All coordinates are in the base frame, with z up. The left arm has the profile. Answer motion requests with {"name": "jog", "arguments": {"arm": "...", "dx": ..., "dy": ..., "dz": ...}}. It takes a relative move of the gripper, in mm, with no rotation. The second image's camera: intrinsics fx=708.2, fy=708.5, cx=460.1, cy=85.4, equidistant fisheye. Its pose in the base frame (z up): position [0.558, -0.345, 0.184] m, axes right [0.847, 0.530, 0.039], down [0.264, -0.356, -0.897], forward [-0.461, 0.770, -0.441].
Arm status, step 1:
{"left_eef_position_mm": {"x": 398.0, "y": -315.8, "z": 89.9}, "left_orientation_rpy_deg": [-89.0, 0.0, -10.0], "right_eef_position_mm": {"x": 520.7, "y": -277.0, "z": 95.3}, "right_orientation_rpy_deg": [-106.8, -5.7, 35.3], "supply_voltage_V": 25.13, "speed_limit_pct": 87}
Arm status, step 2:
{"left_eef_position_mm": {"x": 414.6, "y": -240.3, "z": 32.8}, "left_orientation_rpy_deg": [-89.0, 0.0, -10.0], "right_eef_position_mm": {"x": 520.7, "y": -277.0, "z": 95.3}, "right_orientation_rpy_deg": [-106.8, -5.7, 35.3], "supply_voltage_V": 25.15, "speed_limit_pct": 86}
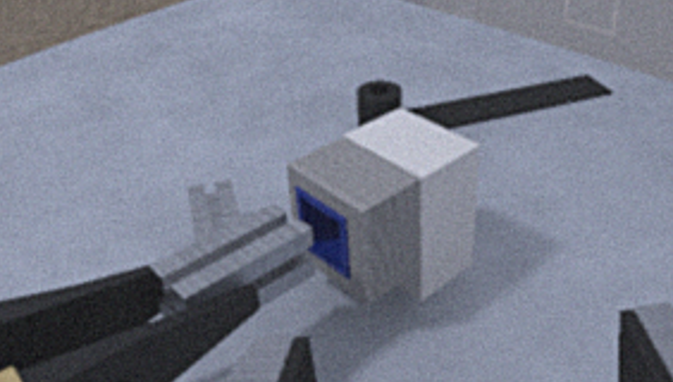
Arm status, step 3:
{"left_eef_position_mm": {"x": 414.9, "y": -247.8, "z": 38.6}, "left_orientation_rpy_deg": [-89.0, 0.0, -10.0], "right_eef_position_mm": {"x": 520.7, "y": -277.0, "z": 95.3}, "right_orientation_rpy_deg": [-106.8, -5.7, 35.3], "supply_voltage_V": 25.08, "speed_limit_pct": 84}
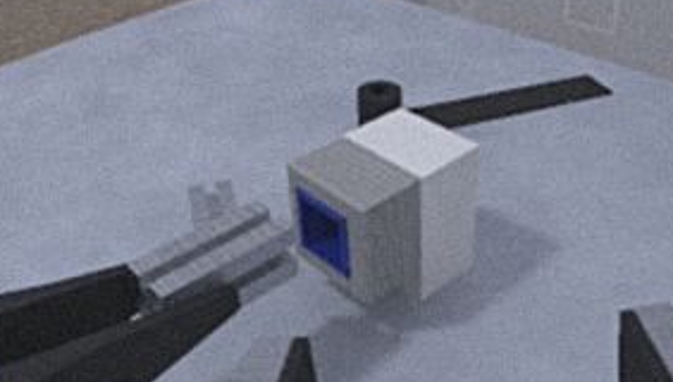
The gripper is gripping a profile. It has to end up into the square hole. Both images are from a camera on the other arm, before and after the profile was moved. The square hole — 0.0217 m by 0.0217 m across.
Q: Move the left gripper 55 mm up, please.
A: {"name": "jog", "arguments": {"arm": "left", "dx": 0.0, "dy": 0.0, "dz": 55.0}}

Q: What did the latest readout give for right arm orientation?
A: [-106.8, -5.7, 35.3]
